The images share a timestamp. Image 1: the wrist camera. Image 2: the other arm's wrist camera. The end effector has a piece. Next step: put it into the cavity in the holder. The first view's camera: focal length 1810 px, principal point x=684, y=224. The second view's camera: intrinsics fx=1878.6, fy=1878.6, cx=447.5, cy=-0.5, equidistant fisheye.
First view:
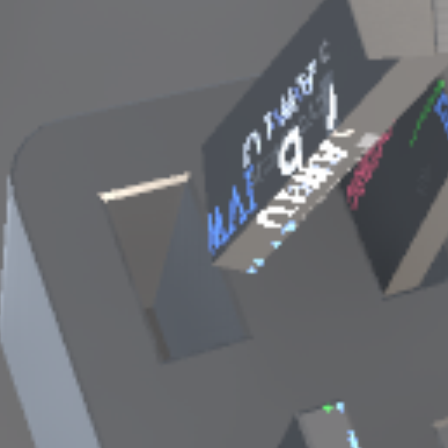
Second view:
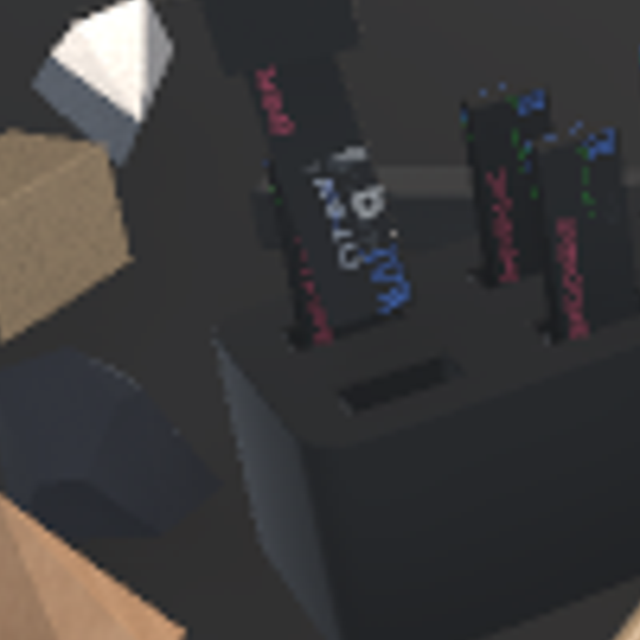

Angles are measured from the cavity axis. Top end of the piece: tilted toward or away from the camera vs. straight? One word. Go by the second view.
away
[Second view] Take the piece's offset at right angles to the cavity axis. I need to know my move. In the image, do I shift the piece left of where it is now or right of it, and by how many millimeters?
Right of it, 2 mm
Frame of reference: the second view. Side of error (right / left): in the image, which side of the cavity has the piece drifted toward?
Left
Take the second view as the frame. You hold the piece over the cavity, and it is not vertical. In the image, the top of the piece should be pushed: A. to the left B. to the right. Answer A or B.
B
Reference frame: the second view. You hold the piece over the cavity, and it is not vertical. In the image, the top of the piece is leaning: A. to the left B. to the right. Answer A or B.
A
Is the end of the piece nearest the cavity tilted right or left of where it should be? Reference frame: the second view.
right
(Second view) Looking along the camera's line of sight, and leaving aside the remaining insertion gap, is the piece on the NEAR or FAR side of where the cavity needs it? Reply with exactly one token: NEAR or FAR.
FAR
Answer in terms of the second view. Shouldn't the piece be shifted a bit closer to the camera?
Yes
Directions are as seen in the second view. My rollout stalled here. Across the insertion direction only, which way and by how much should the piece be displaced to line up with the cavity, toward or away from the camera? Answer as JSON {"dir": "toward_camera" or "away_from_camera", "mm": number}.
{"dir": "toward_camera", "mm": 4}
